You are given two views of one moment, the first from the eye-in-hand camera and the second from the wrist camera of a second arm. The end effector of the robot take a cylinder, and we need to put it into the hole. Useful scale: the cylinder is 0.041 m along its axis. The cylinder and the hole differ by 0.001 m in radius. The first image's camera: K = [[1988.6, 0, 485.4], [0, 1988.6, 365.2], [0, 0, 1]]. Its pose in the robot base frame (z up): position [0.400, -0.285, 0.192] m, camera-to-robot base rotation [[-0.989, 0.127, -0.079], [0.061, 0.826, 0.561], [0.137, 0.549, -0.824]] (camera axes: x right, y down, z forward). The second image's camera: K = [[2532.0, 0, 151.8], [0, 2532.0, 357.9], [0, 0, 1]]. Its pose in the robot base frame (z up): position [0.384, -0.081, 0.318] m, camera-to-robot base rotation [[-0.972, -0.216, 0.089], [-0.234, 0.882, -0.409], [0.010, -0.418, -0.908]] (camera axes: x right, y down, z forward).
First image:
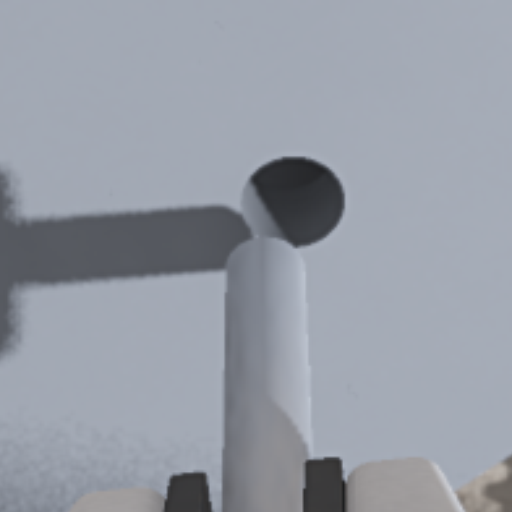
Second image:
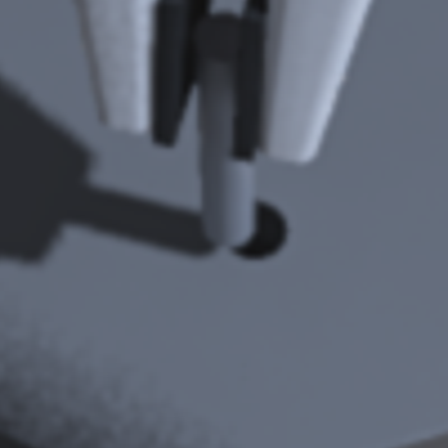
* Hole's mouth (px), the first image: (293, 202)
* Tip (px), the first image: (265, 270)
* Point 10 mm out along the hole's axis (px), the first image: (301, 272)
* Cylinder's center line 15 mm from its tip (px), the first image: (266, 393)
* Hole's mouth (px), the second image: (254, 229)
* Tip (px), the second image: (228, 224)
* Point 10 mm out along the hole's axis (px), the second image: (258, 187)
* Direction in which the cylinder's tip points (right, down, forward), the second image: [0.04, 0.39, 0.92]
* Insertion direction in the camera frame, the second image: [-0.01, 0.42, 0.91]
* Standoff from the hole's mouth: 4.8 mm
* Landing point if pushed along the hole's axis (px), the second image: (226, 244)
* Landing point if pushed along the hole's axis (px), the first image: (262, 237)

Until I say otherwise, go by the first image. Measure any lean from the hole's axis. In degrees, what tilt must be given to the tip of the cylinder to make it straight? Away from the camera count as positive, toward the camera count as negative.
+2°

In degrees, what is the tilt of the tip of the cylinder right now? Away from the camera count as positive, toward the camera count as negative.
-2°

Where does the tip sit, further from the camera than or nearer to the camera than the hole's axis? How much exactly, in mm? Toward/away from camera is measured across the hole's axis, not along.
2.6 mm further

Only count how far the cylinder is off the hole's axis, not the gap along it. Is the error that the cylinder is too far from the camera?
Yes

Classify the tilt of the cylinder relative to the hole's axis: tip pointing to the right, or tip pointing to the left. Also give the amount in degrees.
2° right

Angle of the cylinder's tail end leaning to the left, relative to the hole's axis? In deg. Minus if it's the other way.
2

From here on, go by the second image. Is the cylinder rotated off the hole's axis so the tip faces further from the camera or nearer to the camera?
Further

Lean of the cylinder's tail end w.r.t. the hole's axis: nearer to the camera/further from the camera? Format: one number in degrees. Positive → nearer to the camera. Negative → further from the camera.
2
